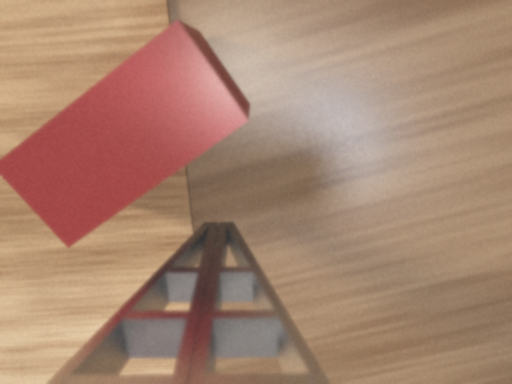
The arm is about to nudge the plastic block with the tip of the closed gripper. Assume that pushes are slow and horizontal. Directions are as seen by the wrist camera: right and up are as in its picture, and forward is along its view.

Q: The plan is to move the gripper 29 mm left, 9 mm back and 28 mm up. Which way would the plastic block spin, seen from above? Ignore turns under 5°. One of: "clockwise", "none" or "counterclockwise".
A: clockwise

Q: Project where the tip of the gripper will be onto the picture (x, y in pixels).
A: [99, 121]
